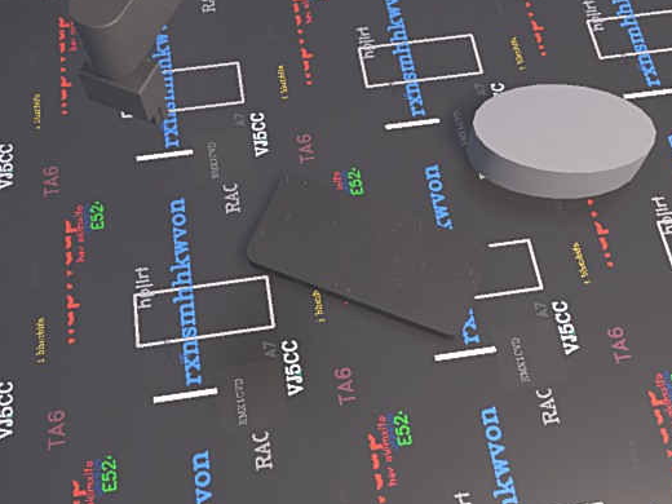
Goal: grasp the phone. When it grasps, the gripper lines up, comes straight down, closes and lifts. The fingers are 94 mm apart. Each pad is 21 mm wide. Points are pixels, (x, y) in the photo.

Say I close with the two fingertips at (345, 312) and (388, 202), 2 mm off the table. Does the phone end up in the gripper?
Yes
